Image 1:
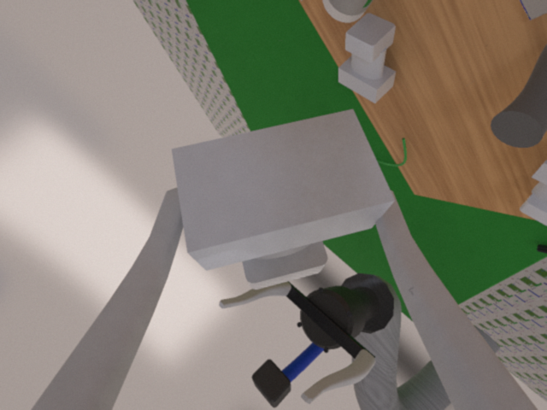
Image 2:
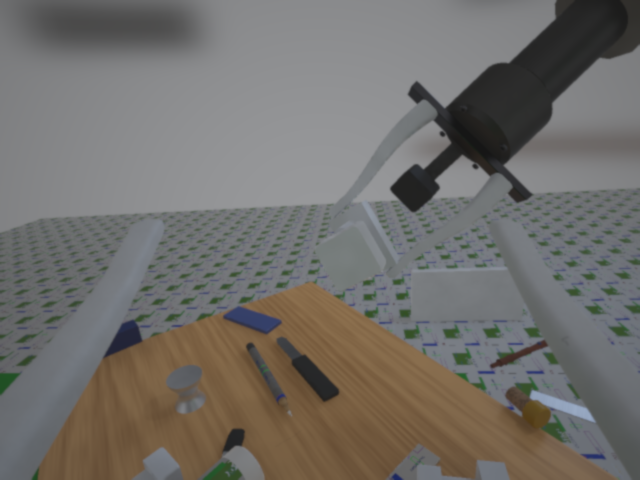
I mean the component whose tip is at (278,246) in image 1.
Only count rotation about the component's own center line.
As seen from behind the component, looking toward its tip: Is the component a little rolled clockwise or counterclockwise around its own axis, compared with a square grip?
Counterclockwise
